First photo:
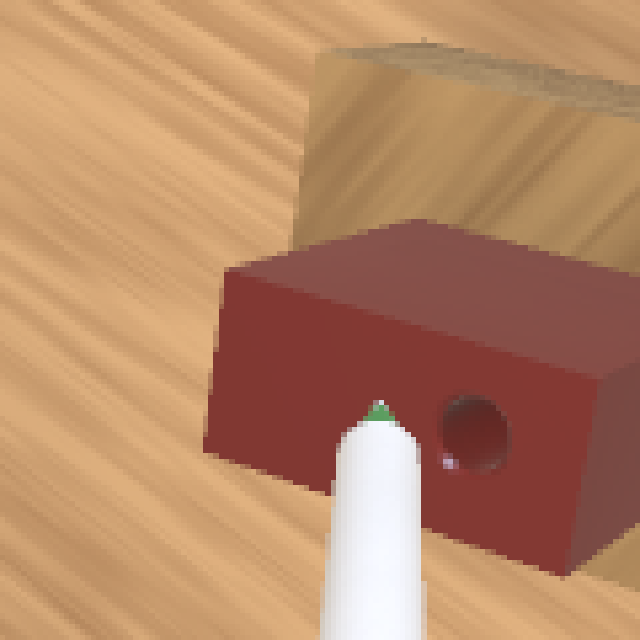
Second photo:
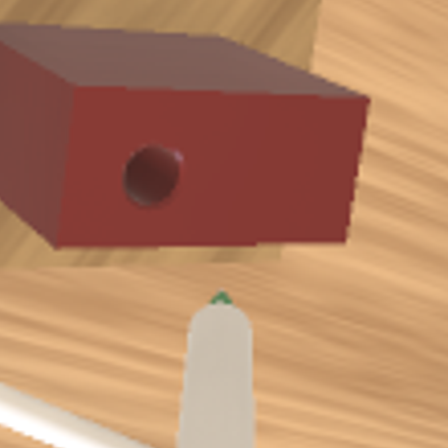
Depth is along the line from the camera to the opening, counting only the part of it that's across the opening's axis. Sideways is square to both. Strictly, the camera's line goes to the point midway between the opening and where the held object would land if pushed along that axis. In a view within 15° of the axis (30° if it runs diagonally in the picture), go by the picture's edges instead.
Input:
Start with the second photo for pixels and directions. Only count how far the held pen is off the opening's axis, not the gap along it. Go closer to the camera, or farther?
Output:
Closer.
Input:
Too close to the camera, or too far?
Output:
Too far.
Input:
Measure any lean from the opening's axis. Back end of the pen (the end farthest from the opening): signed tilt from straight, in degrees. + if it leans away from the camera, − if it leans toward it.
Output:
-25°
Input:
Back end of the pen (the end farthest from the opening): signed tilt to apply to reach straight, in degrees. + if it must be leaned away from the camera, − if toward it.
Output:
25°
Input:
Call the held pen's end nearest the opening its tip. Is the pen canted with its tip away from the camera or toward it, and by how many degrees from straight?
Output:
Tip away from the camera, 25°
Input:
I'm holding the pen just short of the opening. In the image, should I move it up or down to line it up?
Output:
up
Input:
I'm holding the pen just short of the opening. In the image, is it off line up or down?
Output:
down
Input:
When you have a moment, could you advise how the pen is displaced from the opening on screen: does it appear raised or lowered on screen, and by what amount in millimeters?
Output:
Lowered, 10.0 mm
